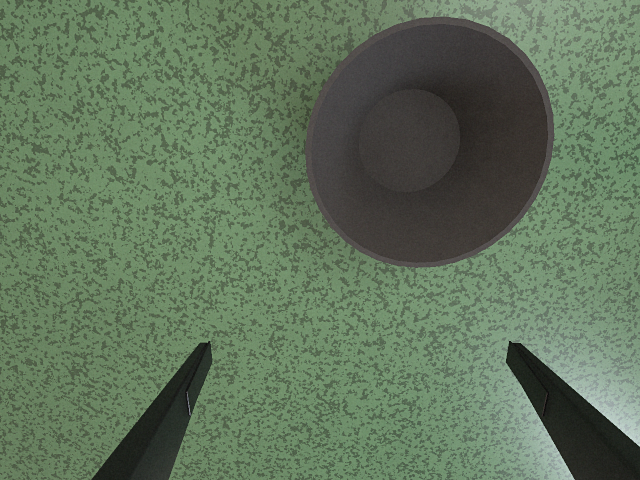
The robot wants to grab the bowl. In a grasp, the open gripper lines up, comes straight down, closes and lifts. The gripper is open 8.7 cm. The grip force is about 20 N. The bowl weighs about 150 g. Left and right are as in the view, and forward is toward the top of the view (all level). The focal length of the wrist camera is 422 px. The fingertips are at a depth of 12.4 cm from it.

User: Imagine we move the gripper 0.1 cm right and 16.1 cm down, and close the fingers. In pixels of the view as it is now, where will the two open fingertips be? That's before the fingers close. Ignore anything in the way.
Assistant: [275, 208] and [408, 208]

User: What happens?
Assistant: It swings in the fingers, since they grip too far from its center of mass.

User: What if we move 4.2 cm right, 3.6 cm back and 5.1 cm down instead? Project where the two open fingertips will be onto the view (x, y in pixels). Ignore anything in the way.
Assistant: [343, 352] and [543, 352]

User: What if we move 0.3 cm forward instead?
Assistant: [210, 341] and [508, 342]

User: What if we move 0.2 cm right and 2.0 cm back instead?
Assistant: [223, 407] and [503, 407]

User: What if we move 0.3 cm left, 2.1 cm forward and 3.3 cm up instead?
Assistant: [145, 360] and [573, 360]

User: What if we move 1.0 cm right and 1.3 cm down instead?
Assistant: [251, 328] and [520, 328]
